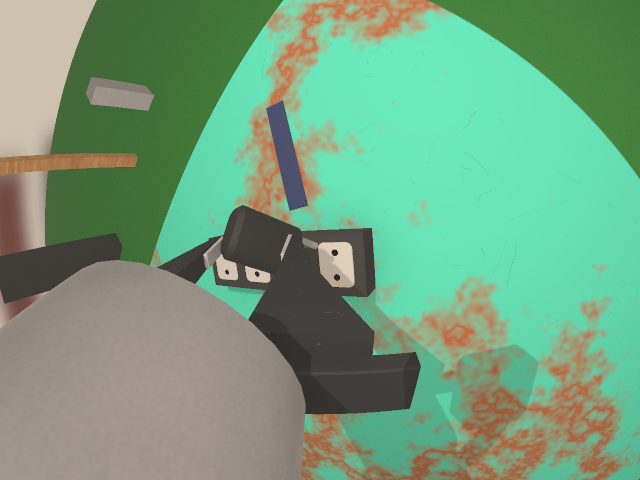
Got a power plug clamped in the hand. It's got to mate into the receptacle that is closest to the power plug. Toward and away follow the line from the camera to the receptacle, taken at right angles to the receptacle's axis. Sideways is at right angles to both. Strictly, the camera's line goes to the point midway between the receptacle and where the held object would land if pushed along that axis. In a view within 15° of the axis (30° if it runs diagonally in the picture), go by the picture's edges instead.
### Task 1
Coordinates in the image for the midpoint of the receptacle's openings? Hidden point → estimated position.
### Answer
[335, 265]

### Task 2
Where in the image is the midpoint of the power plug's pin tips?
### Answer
[313, 260]

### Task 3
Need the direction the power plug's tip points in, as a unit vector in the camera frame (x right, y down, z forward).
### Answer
[0.76, 0.31, 0.57]

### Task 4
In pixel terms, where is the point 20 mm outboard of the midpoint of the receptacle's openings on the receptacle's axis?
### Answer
[324, 272]

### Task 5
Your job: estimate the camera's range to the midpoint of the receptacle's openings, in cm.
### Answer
21.4 cm

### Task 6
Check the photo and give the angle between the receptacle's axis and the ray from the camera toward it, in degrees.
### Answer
28 deg

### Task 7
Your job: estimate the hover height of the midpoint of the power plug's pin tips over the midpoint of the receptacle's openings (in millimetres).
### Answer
29 mm

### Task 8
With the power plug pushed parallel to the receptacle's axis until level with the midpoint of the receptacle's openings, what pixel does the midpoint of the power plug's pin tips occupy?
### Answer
[331, 251]

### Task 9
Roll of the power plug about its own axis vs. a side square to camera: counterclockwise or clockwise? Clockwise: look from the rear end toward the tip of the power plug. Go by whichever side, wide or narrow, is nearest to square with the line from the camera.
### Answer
counterclockwise

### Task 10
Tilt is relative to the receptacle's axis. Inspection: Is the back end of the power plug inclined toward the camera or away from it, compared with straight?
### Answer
The back end is inclined 12° away from the camera.

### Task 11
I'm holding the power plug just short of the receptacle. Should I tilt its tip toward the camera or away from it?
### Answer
Away from the camera.

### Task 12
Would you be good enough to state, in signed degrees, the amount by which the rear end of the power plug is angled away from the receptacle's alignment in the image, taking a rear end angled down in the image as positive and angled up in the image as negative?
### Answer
-36°

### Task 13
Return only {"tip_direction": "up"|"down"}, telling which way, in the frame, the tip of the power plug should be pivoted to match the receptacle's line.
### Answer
{"tip_direction": "up"}

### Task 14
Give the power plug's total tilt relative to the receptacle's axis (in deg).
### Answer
38 deg
